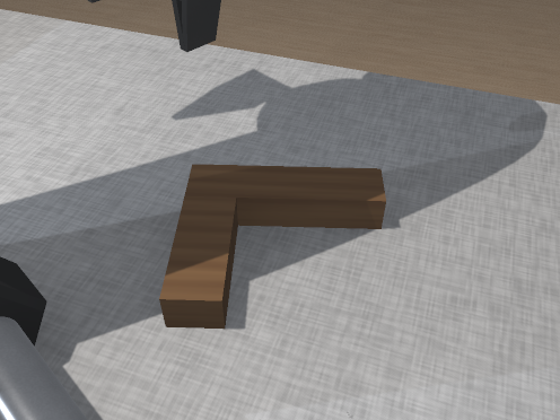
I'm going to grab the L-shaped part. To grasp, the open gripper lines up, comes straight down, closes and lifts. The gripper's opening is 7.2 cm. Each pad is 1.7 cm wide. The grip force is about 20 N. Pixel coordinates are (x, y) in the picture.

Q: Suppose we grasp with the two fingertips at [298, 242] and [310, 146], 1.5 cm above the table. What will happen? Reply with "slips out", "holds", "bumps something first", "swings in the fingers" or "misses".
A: holds
